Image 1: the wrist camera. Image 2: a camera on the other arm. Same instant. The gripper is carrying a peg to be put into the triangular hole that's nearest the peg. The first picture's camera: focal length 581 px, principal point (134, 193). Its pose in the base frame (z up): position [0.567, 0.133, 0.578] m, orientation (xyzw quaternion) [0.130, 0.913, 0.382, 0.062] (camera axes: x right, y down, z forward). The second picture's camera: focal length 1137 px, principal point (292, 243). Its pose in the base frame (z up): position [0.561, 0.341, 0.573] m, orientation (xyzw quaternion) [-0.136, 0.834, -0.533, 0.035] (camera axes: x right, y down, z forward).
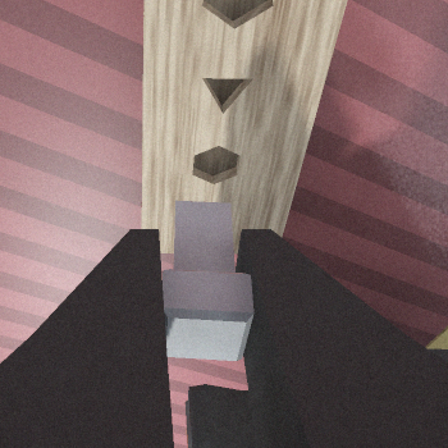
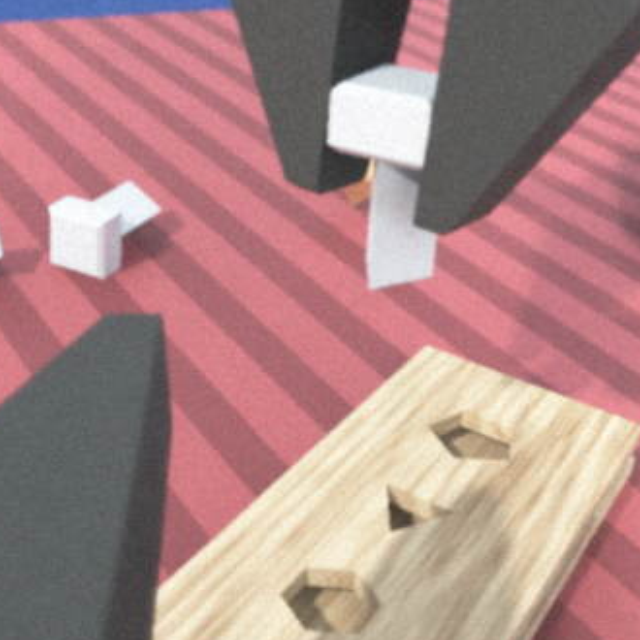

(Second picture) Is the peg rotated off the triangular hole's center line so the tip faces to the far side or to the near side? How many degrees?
near side, 1°
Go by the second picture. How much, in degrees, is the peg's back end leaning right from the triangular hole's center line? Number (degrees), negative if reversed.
-3
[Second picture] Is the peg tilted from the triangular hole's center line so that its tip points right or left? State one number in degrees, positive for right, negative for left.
3
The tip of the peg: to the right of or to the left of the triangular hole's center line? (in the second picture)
left
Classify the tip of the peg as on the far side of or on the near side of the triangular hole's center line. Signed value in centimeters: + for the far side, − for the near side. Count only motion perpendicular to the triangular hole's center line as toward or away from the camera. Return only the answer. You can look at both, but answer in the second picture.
0.16
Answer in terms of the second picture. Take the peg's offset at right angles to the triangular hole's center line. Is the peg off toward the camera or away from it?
away
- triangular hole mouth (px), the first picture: (226, 90)
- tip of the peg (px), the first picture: (201, 210)
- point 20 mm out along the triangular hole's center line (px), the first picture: (236, 151)
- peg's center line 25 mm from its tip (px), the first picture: (203, 332)
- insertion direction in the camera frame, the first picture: [0.01, -0.71, 0.70]
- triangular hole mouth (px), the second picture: (410, 508)
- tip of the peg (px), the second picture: (388, 278)
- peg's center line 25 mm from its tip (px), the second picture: (404, 91)
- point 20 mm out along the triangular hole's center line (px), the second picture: (430, 388)
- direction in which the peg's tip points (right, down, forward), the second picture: [-0.04, 0.91, 0.40]
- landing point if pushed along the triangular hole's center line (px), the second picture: (359, 492)
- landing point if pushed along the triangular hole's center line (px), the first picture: (191, 95)
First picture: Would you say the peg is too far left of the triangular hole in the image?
Yes
